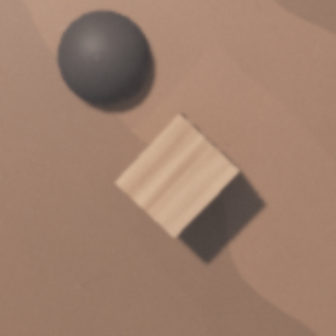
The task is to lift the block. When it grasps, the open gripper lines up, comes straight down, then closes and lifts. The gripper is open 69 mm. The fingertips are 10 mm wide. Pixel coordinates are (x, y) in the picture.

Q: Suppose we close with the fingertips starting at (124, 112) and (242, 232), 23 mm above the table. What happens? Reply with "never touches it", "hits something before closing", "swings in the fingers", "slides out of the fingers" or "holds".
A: holds
